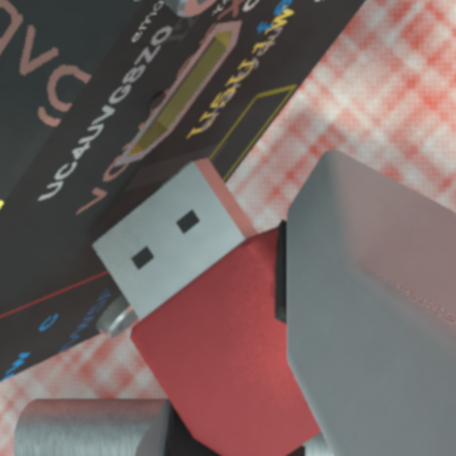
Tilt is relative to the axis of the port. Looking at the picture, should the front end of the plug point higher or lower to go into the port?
lower
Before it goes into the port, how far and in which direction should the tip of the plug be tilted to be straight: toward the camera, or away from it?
4° away from the camera
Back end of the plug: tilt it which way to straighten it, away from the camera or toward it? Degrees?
Toward the camera, 4°
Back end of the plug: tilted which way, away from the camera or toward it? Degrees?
Away from the camera, 4°
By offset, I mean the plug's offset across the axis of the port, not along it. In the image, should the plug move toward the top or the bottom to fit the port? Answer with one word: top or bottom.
top
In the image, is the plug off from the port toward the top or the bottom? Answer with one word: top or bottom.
bottom
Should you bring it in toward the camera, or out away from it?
In toward the camera
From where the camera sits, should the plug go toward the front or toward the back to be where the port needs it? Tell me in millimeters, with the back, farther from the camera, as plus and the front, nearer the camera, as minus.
-7.0 mm
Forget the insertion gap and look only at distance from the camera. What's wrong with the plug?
Too far from the camera.
